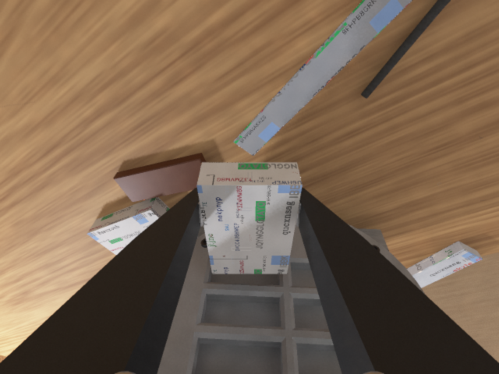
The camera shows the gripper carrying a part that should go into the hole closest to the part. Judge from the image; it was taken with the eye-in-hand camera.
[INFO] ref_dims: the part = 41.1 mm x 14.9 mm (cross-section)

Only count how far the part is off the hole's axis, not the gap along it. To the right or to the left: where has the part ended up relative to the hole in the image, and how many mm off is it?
To the right, 3.1 mm
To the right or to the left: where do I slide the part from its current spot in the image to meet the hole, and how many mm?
To the left, 3.1 mm
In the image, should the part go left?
Yes
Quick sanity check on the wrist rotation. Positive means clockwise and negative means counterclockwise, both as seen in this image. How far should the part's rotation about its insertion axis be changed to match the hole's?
2.8°
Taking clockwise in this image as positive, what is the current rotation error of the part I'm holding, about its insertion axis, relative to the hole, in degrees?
-2.8°
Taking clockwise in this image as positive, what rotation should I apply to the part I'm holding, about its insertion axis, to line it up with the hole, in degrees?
+2.8°
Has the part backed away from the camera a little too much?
No
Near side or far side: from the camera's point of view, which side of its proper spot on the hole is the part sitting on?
Near side
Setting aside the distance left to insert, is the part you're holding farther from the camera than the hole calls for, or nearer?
Nearer
